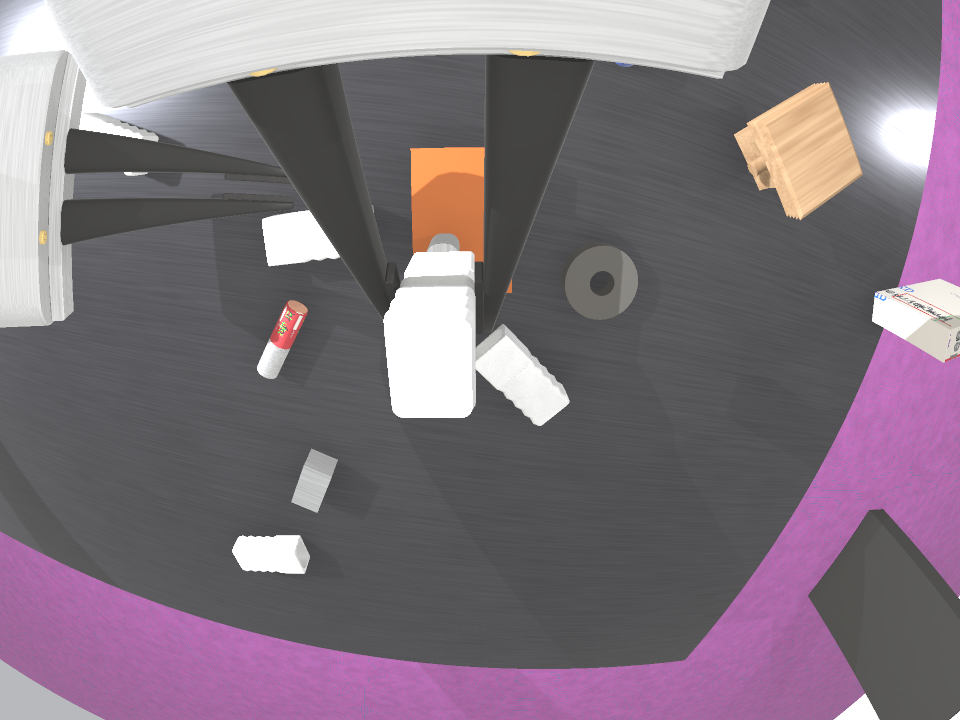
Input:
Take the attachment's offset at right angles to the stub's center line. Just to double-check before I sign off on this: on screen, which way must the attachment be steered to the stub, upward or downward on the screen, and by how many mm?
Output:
Downward, 3.8 mm
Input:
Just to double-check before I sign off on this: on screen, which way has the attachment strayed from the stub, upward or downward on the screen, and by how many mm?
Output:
Upward, 3.8 mm
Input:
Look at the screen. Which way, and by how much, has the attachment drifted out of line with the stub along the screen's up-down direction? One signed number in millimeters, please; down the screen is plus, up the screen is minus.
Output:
-3.8 mm
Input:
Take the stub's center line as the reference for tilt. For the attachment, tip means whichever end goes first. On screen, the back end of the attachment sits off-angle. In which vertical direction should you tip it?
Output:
Up
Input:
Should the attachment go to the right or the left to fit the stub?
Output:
It should go to the left.
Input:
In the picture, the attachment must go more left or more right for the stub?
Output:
More left
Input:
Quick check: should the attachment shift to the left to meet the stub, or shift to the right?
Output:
It should shift to the left.
